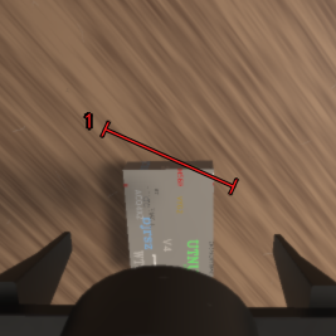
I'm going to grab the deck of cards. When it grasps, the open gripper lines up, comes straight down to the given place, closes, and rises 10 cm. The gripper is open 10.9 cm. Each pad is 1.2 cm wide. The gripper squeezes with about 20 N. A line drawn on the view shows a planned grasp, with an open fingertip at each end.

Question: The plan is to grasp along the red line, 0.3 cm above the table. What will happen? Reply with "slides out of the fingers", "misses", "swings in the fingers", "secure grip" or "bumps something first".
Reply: slides out of the fingers
